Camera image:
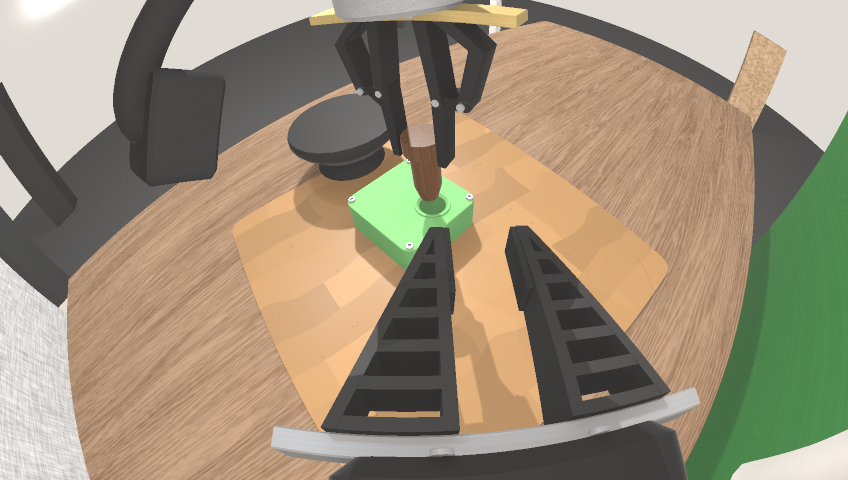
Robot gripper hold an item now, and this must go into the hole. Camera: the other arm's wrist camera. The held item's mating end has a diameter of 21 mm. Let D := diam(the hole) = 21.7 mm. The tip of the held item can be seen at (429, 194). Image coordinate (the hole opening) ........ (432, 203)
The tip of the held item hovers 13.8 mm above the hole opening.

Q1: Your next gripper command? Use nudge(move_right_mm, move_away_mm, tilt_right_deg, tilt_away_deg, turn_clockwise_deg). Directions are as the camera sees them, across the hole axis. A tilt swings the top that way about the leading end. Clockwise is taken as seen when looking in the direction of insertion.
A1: nudge(2.0, 4.1, 2, 0, 0)

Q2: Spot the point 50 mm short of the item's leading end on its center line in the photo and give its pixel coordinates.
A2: (422, 141)

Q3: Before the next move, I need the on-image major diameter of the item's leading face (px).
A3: 19 px

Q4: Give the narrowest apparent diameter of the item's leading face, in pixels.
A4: 13 px

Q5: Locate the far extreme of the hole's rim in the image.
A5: (431, 193)

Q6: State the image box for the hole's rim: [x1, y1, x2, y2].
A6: [419, 193, 445, 213]

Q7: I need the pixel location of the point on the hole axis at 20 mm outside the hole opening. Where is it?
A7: (431, 185)

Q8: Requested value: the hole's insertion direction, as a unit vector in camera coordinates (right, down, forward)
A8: [0.06, 0.61, 0.79]

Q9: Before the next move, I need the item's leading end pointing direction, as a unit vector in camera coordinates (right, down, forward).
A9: [0.10, 0.61, 0.79]

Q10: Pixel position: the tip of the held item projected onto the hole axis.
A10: (431, 190)

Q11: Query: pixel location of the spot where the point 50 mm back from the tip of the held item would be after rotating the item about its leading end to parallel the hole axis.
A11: (425, 141)

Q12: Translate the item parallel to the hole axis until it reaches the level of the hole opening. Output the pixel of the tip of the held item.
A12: (430, 207)
